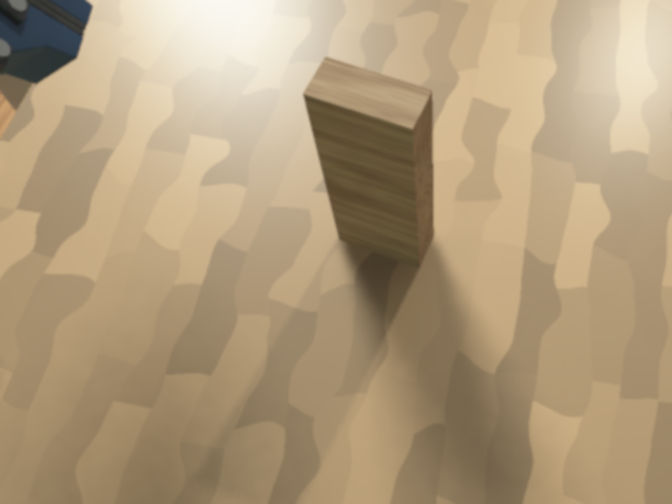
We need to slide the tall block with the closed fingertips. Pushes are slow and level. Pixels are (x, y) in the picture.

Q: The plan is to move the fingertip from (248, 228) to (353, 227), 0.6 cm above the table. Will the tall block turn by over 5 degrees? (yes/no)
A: no
